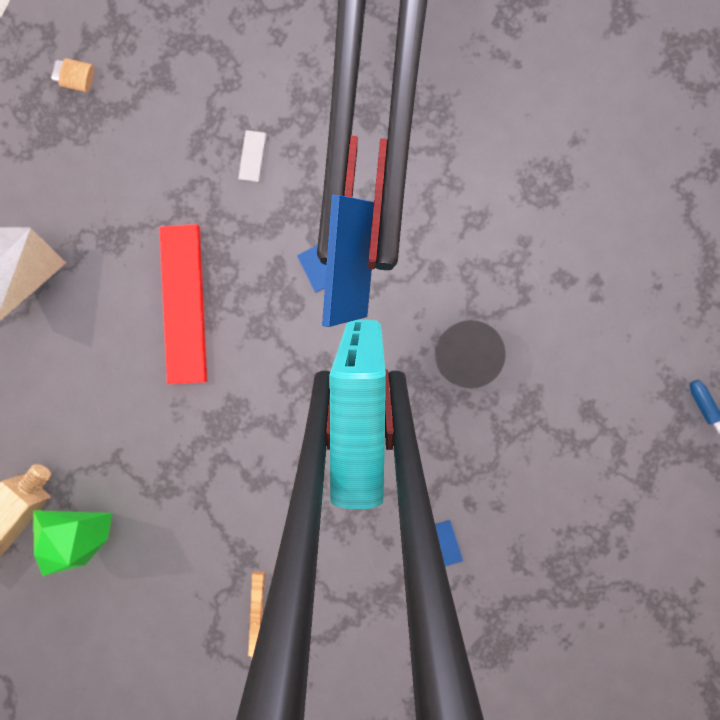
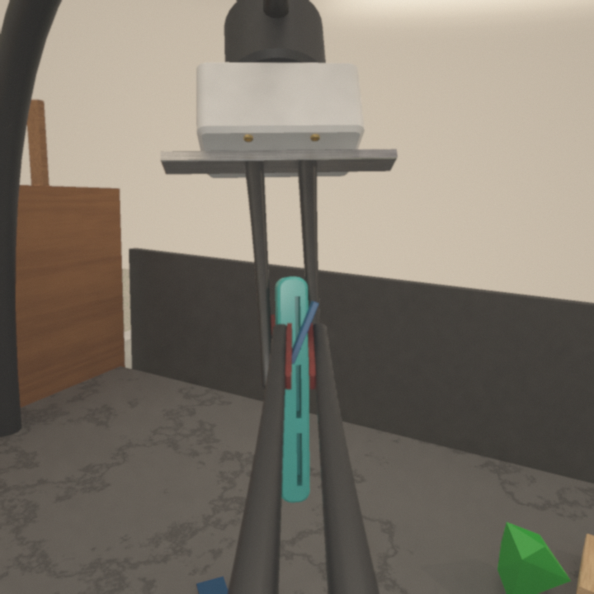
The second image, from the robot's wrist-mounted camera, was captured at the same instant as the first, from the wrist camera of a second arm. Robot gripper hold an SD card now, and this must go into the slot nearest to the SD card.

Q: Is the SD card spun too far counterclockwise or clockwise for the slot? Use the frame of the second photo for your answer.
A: Clockwise
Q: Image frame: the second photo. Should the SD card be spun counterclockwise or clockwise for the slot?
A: Counterclockwise
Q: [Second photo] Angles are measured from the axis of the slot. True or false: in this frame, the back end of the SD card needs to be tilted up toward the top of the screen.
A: False
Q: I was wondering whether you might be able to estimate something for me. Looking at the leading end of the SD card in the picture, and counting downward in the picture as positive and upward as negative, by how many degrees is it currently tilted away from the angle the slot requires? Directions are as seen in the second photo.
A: +2°
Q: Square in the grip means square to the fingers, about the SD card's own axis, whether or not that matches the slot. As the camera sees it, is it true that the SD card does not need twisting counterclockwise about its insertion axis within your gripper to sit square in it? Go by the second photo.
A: No
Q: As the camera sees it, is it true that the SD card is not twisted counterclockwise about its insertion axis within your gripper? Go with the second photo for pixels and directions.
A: Yes
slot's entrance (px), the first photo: (351, 357)
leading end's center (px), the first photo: (346, 321)
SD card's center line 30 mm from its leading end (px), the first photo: (355, 206)
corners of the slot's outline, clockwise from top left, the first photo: (348, 349), (357, 349), (354, 366), (344, 366)
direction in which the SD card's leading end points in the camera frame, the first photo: [-0.09, 0.97, 0.22]
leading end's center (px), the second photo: (303, 327)
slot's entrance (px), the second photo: (297, 322)
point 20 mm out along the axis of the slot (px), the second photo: (301, 327)
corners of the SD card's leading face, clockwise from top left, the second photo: (311, 300), (316, 302), (295, 353), (290, 352)
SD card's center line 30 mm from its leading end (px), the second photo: (303, 332)
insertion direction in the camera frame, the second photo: [-0.08, -0.03, 1.00]
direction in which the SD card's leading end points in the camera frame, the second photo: [0.01, 0.00, 1.00]
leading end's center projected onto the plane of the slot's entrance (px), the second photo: (301, 325)
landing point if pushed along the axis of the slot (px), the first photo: (346, 356)
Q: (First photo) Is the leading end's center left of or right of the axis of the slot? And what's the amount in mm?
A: left, 1.5 mm
